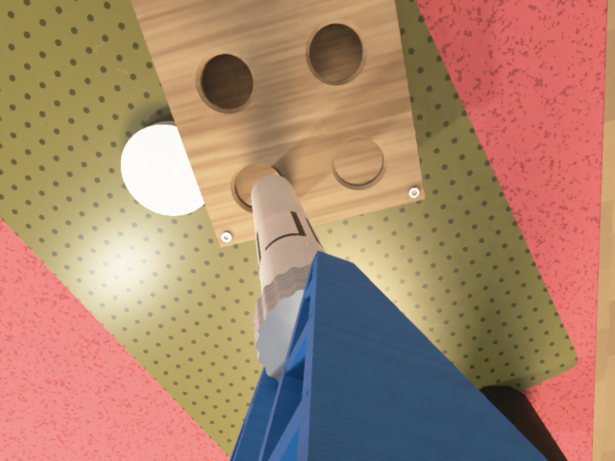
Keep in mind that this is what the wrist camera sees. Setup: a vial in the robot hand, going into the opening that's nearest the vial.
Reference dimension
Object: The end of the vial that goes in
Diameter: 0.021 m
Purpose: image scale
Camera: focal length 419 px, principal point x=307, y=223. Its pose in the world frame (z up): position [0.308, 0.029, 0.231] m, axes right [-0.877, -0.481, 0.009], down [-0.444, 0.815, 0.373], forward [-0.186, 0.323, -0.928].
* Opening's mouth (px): x=258, y=188
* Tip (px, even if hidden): x=272, y=195
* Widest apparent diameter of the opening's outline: 49 px
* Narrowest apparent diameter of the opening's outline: 46 px
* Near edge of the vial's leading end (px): x=277, y=176
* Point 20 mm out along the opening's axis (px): x=253, y=201
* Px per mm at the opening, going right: 2.0
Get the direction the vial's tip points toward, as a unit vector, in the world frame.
[0.10, 0.12, -0.99]
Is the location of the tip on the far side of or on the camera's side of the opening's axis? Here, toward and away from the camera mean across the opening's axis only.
Far side
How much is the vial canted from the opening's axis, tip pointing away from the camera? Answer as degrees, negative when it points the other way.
5.4
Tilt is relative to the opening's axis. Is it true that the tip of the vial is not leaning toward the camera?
Yes
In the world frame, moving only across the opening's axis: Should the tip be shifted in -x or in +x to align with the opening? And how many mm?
+x, 7.6 mm
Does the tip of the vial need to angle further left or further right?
Further right
